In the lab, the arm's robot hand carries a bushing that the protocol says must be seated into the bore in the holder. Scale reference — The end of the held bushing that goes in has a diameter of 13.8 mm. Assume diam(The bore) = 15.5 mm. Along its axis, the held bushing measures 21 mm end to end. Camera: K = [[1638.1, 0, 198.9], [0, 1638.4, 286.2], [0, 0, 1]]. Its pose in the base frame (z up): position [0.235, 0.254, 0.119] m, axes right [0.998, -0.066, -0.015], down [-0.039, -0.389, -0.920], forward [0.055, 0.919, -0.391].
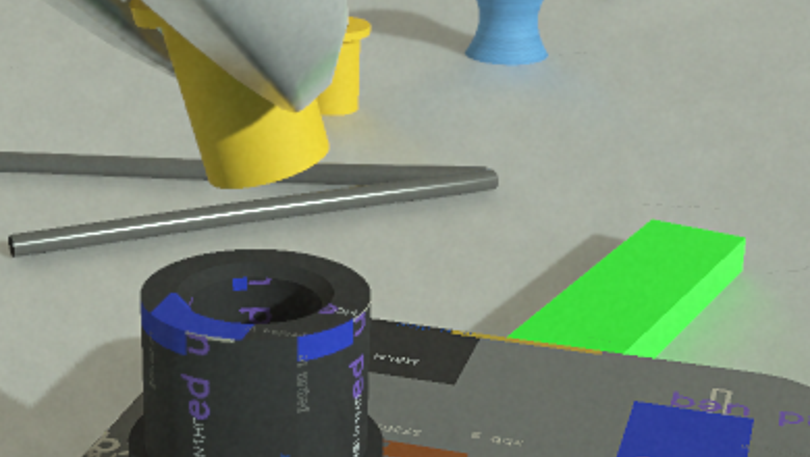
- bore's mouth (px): (255, 291)
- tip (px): (268, 162)
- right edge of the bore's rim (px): (321, 291)
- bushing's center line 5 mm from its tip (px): (256, 120)
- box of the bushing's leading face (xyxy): [208, 137, 329, 189]
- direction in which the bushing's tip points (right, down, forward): [0.29, 0.89, 0.36]
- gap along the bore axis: 17.4 mm
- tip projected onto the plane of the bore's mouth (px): (268, 308)
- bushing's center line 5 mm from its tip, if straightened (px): (268, 118)
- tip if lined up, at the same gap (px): (255, 148)
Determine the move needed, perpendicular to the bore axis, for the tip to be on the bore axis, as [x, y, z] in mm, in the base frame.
[-1.0, 5.0, 0.0]
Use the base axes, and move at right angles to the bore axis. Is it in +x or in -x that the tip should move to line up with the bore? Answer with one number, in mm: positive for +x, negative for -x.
-1.0
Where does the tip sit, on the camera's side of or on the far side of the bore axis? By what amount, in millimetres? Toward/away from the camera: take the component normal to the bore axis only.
camera's side, 4.9 mm
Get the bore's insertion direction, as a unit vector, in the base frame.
[0.00, 0.00, -1.00]
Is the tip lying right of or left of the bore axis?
right
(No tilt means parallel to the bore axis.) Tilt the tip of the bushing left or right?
Left
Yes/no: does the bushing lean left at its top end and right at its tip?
yes
